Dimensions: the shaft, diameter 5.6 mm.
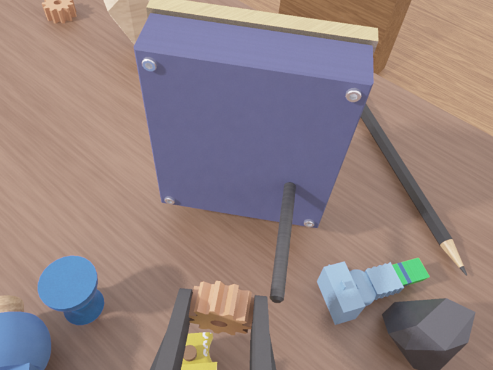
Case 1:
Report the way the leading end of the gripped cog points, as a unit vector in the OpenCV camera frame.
[0.15, -0.80, 0.59]
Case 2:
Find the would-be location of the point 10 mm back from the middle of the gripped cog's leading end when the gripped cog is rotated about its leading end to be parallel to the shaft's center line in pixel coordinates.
(219, 320)
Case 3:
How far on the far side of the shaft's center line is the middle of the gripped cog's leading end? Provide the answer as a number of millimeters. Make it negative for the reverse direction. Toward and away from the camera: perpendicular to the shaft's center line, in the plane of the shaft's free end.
-3.8
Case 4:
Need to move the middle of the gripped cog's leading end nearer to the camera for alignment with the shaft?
no
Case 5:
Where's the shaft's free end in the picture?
(276, 301)
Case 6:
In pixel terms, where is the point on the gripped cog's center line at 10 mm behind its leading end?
(219, 320)
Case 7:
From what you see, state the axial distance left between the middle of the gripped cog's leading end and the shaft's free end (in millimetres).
2.3 mm
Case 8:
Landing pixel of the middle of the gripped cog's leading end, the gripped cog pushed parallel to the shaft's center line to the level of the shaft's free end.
(225, 288)
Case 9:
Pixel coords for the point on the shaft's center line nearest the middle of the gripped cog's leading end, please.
(275, 307)
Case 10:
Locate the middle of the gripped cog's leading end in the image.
(224, 294)
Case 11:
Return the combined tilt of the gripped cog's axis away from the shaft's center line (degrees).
0°
